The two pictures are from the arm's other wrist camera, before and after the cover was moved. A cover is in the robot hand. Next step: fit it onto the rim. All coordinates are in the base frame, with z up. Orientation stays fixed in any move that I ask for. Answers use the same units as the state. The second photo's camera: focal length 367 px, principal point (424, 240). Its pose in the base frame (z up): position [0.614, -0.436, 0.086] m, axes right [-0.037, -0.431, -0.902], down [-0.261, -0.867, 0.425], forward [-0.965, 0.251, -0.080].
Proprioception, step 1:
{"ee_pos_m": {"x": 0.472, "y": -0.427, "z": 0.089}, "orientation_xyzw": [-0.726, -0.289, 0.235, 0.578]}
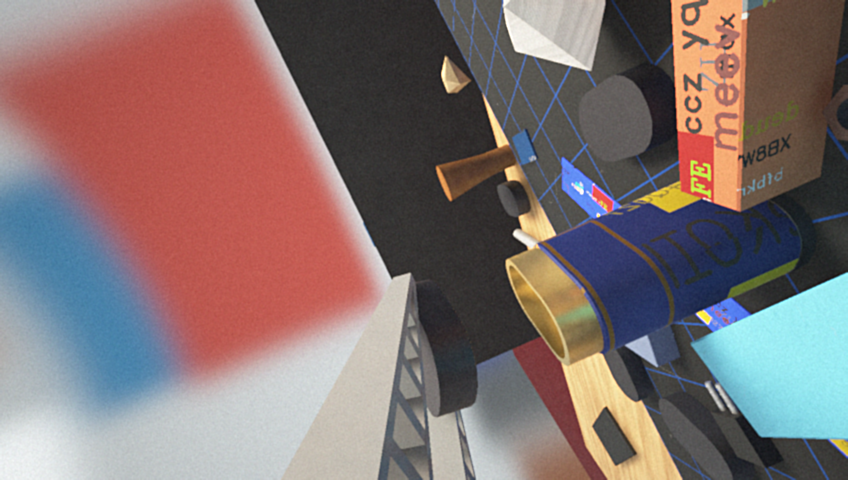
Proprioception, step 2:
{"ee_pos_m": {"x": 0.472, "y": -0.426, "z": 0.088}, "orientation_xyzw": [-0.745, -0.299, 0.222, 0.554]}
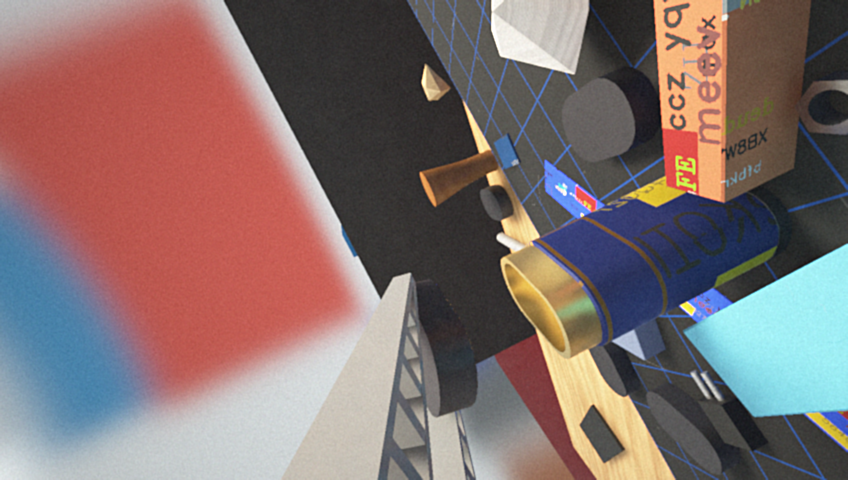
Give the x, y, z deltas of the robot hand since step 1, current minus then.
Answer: {"x": 0.000, "y": 0.001, "z": -0.001}
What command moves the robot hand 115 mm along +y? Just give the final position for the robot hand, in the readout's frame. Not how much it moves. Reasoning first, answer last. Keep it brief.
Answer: Now at {"x": 0.472, "y": -0.426, "z": 0.088}
Move by {"x": 0.000, "y": 0.115, "z": 0.000}
x: 0.472 + 0.000 = 0.472
y: -0.426 + 0.115 = -0.311
z: 0.088 + 0.000 = 0.088
=> {"x": 0.472, "y": -0.311, "z": 0.088}
